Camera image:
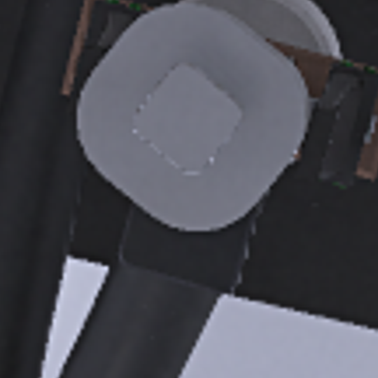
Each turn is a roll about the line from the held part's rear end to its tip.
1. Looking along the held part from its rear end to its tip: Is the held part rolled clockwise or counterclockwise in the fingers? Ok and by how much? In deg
Counterclockwise, 24 deg
